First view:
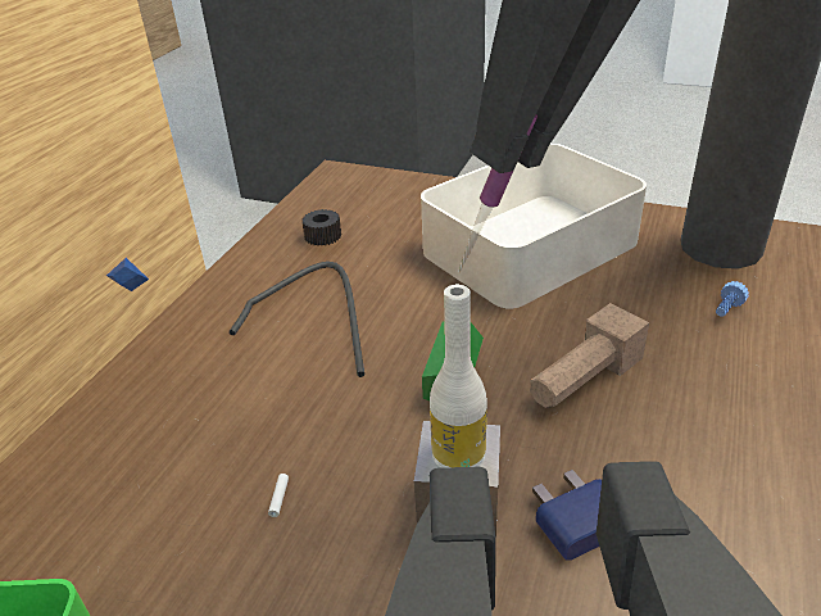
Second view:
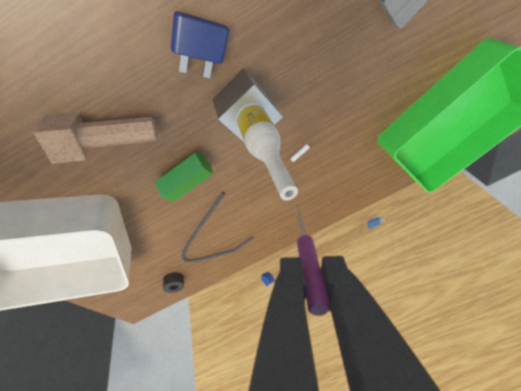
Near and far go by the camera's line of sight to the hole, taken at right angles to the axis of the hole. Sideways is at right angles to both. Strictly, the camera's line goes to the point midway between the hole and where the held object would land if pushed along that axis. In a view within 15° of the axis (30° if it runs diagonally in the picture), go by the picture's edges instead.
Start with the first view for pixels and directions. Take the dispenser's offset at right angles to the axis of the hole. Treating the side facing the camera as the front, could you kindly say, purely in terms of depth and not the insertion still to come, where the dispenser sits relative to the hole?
In front of it
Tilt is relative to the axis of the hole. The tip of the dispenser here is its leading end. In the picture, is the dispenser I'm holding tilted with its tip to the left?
Yes
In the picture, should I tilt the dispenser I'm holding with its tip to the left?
No
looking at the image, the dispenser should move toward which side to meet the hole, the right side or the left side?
the left side
